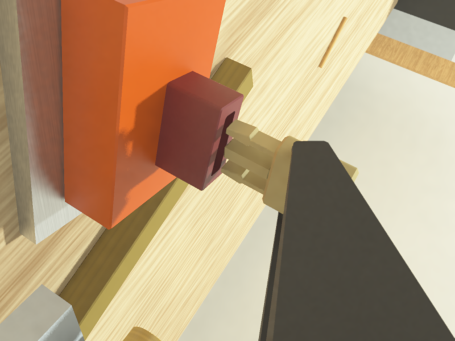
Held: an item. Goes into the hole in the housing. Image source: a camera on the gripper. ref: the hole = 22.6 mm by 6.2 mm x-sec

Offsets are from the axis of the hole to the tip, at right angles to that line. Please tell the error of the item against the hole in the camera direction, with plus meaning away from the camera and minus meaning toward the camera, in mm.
+2.2 mm

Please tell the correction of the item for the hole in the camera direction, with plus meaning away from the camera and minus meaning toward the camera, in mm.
-2.2 mm
